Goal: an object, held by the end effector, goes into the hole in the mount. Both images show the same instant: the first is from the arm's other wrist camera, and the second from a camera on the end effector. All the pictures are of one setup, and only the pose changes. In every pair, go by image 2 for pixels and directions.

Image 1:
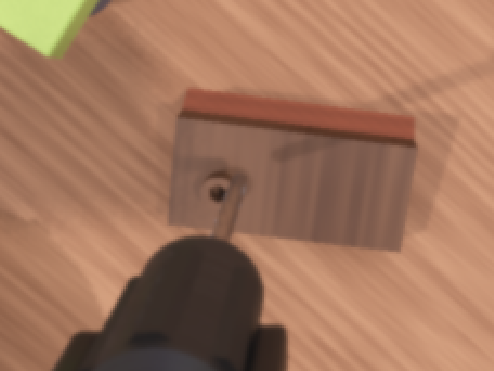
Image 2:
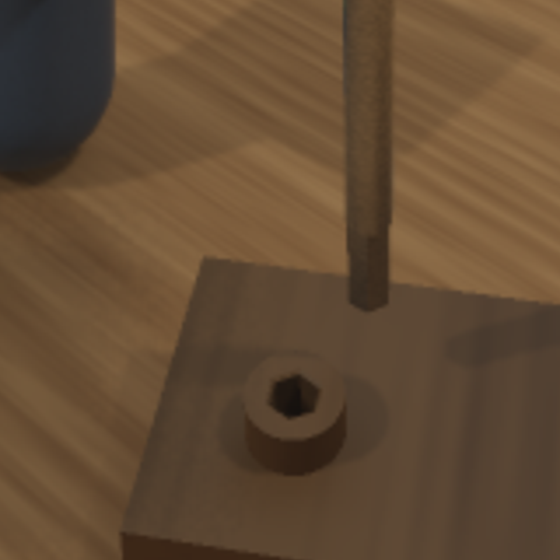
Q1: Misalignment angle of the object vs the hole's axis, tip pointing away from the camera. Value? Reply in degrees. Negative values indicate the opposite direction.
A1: 0.2
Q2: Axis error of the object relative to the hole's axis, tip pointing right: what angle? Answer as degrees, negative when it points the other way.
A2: 0.0
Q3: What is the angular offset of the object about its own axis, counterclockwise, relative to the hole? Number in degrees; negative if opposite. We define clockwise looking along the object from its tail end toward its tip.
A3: 5.1
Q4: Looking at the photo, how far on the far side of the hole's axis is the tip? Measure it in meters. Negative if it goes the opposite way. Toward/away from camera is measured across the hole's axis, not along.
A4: 0.005

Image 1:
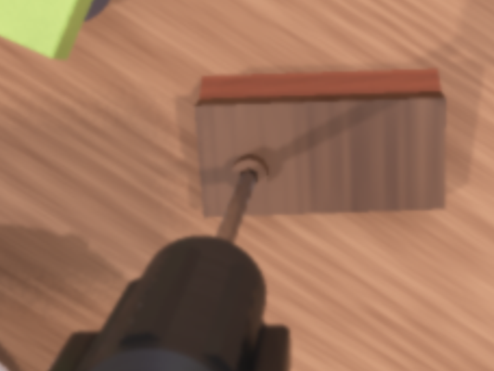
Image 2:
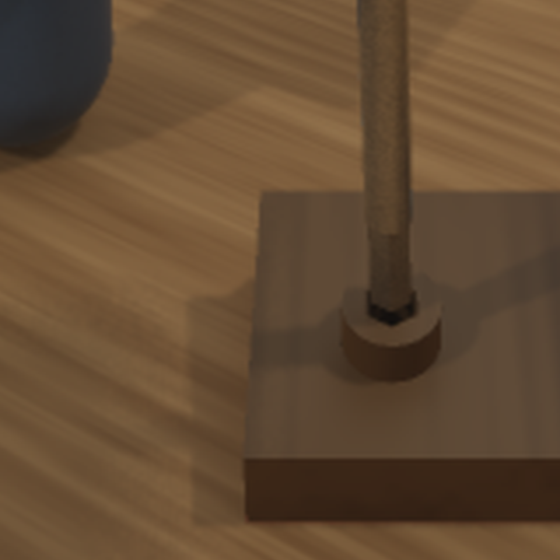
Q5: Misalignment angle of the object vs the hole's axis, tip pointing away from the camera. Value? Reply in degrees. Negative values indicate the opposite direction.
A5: 0.3
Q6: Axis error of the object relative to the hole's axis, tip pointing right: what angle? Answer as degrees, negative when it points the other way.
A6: 1.4
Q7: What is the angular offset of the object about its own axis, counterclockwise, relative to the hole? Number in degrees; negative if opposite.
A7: 0.0
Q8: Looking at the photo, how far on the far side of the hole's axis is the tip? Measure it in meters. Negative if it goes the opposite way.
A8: 0.000
